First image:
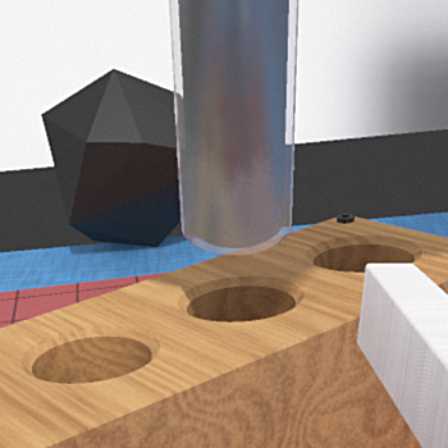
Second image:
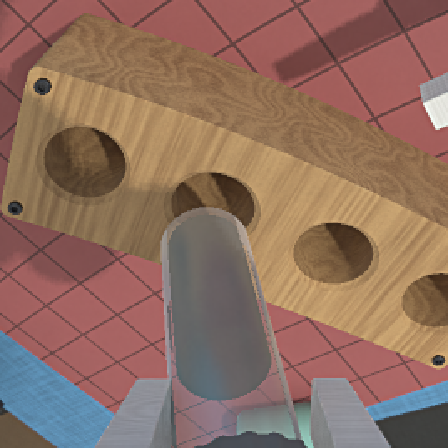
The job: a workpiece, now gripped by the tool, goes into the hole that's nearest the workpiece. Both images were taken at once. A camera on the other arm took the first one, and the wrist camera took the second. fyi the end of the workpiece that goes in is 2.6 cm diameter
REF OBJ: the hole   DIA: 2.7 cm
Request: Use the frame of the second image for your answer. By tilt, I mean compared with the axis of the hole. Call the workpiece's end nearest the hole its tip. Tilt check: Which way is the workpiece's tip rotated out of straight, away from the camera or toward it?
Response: The tip is rotated 12° away from the camera.
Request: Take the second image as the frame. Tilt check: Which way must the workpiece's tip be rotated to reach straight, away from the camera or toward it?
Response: The tip must be rotated 12° toward the camera.
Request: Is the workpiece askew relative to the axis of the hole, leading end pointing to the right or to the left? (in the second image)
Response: Left
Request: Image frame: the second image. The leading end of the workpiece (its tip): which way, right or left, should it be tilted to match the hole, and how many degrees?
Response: Right, 10°
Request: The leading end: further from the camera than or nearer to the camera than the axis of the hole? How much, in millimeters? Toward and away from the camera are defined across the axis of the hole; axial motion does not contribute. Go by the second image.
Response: Nearer, 0.1 mm
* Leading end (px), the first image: (236, 228)
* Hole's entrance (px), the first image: (240, 297)
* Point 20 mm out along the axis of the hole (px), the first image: (235, 218)
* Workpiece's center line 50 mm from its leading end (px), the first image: (233, 13)
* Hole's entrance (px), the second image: (211, 210)
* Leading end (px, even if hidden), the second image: (204, 244)
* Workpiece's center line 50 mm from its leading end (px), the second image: (220, 345)
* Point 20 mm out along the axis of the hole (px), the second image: (203, 249)
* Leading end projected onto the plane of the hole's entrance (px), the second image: (212, 210)
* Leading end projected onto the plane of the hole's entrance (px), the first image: (240, 297)
